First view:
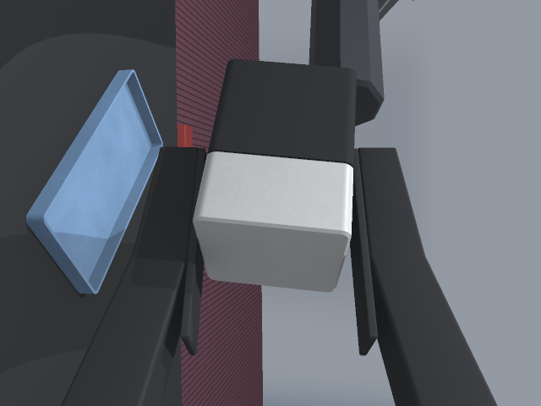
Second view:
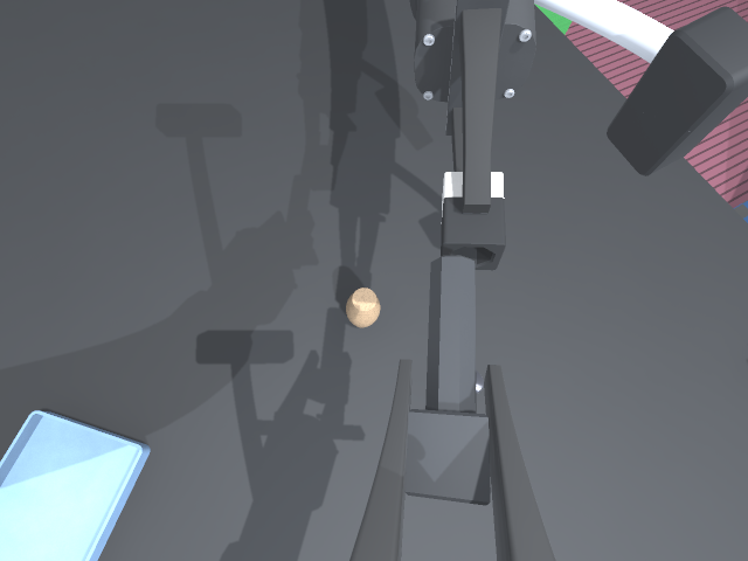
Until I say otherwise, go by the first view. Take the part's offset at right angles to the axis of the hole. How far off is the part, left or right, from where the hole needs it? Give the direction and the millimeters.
11.6 mm right
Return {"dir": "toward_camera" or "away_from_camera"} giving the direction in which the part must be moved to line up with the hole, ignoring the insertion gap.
{"dir": "toward_camera"}
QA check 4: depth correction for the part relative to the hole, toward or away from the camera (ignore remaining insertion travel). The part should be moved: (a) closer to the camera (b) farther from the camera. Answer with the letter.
a
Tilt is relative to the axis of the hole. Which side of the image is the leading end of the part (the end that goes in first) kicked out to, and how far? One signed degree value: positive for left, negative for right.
-2°
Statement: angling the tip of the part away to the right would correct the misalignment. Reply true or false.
false
